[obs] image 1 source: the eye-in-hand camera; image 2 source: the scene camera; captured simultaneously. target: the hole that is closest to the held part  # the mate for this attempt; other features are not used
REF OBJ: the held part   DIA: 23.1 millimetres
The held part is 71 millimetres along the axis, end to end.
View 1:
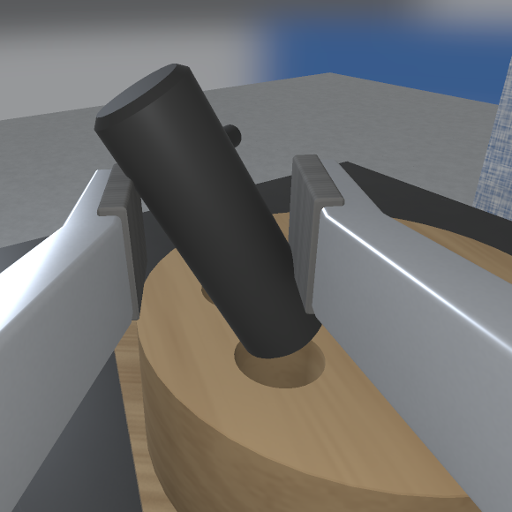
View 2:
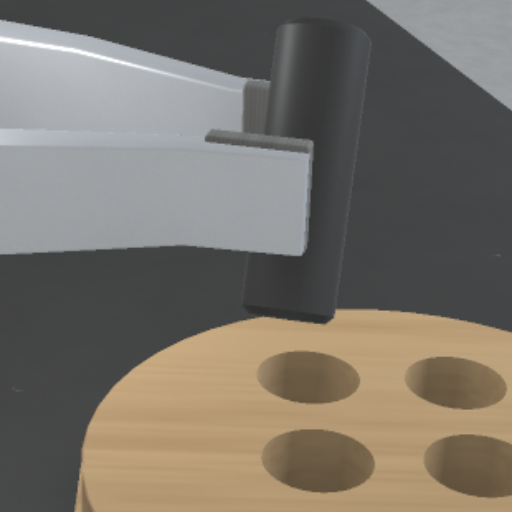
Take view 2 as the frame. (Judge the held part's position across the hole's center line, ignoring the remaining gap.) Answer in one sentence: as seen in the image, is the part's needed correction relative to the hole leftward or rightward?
Its needed correction is rightward.
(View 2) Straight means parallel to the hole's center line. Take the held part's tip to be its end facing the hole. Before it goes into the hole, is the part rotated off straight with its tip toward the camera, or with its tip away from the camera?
It's rotated with its tip toward the camera.
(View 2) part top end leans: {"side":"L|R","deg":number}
{"side":"R","deg":2.8}
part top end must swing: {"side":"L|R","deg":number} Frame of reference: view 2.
{"side":"L","deg":2.8}
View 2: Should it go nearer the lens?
Yes
